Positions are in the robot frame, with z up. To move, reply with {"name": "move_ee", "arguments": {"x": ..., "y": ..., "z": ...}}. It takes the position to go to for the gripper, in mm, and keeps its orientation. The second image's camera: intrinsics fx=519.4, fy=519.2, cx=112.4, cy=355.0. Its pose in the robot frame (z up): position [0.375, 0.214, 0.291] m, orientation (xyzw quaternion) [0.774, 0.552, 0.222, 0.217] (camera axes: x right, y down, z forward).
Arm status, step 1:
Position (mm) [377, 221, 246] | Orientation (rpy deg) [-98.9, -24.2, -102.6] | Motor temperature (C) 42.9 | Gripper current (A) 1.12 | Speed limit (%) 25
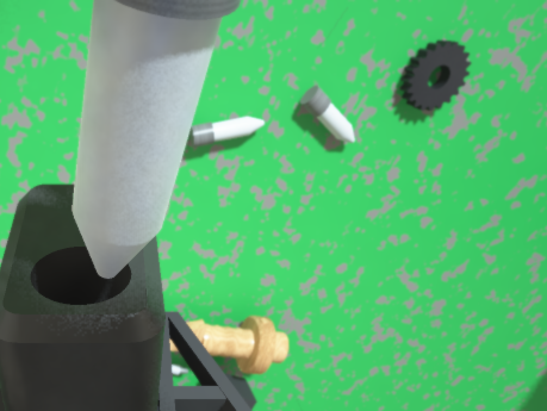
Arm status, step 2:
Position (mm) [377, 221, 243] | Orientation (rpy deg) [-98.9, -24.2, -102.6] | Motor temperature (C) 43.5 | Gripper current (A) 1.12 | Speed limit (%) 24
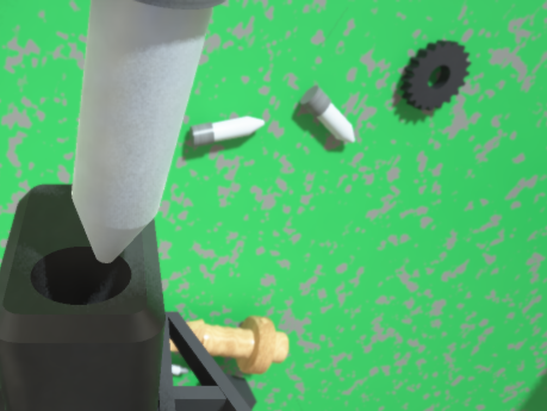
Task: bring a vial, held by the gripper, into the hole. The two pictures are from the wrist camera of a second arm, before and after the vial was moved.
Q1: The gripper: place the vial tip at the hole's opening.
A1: {"name": "move_ee", "arguments": {"x": 378, "y": 218, "z": 244}}
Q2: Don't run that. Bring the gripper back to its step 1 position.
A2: {"name": "move_ee", "arguments": {"x": 377, "y": 221, "z": 246}}
